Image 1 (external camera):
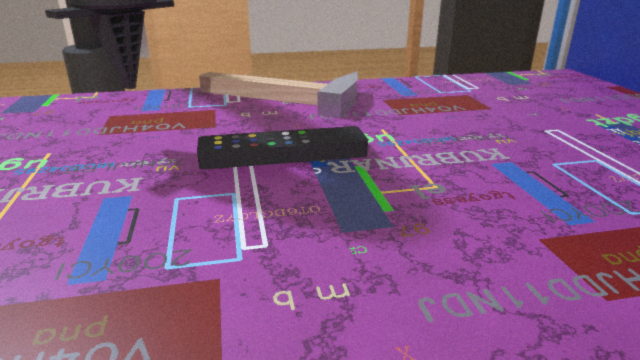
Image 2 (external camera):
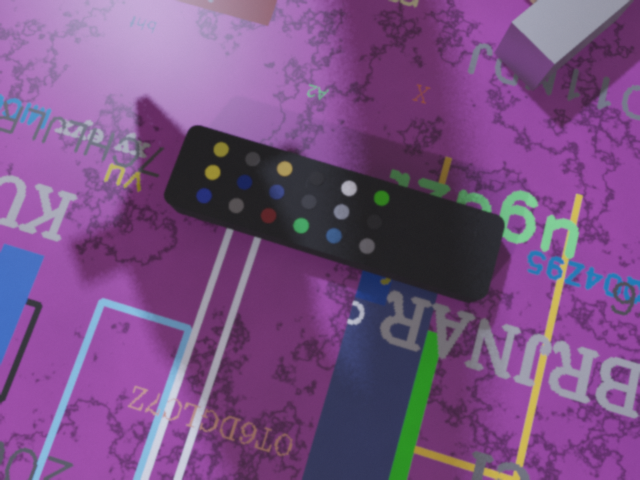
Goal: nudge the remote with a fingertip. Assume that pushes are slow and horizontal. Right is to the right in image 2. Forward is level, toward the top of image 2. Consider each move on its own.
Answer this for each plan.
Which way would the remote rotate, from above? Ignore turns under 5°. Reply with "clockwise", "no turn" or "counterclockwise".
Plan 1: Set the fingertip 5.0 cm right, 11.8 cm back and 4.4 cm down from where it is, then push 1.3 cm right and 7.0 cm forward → clockwise
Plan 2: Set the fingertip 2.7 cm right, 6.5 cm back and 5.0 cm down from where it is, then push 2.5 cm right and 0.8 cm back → no turn
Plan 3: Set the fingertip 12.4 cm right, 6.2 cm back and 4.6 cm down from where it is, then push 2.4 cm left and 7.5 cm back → counterclockwise
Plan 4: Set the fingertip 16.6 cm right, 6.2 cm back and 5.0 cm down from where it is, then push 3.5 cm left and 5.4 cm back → clockwise
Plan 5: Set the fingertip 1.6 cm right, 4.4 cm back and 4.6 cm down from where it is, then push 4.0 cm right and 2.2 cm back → no turn
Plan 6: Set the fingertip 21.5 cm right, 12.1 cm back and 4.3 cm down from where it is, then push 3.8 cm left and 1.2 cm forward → no turn
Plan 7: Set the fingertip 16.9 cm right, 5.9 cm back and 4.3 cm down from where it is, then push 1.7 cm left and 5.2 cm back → clockwise
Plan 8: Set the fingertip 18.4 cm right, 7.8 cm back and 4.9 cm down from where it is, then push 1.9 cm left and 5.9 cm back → clockwise
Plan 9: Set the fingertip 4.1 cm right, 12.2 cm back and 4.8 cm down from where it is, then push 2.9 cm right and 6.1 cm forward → clockwise
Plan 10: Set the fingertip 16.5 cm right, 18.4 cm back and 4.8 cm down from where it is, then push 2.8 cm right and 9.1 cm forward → counterclockwise
